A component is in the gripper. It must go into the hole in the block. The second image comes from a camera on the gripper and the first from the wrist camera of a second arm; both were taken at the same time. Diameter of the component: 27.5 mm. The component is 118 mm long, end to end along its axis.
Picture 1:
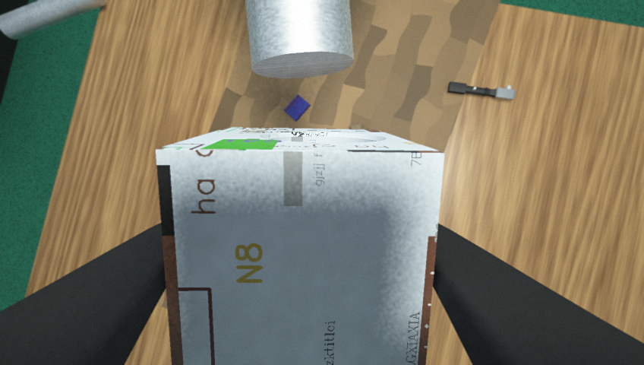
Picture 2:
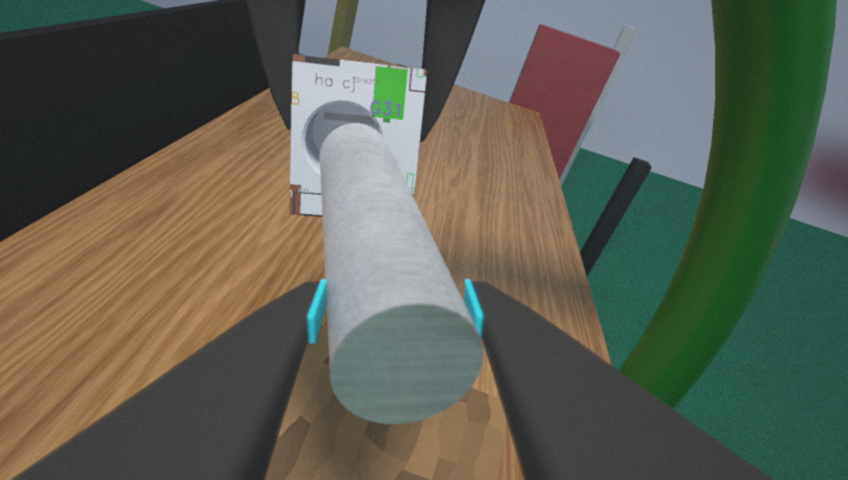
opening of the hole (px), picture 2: [343, 142]

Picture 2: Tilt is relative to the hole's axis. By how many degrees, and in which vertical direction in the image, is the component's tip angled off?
9° up

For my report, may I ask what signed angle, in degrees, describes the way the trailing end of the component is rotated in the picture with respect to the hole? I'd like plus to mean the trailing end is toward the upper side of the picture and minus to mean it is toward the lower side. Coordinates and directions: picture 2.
-9°
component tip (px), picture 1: [303, 66]
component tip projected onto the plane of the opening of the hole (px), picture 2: [355, 151]

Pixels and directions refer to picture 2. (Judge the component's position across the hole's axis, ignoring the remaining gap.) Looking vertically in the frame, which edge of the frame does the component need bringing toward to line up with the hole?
The top edge
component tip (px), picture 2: [355, 158]
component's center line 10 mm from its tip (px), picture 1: [299, 28]
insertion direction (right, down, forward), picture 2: [-0.12, -0.32, 0.94]
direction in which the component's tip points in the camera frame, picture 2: [-0.20, -0.46, 0.86]

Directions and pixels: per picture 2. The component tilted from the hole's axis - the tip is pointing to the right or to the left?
left

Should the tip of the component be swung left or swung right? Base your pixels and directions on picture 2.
It should be swung right.
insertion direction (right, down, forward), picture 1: [-0.02, 0.98, 0.21]
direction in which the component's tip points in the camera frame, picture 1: [0.09, 0.99, 0.07]
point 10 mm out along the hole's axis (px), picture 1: [323, 98]
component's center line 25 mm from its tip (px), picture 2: [361, 181]
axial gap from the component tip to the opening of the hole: 18.4 mm
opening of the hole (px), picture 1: [323, 136]
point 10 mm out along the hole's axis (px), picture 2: [342, 145]

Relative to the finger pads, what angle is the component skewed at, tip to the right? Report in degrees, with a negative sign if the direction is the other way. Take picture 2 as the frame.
-9
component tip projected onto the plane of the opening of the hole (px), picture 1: [302, 135]

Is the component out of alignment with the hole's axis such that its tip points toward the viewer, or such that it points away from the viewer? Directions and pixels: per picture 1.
toward

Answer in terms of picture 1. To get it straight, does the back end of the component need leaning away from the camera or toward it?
Toward the camera
